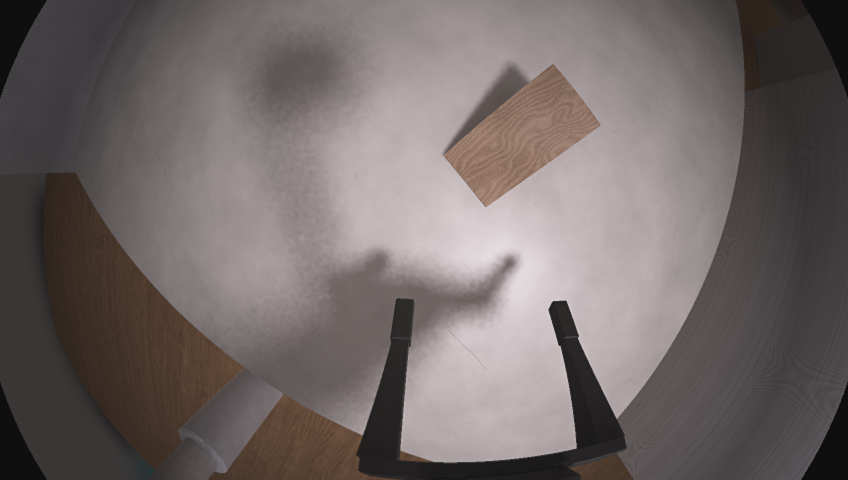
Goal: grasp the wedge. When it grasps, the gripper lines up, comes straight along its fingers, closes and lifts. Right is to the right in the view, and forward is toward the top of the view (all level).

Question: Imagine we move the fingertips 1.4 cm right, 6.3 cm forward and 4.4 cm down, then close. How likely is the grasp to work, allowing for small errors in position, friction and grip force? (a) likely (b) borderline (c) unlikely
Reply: c
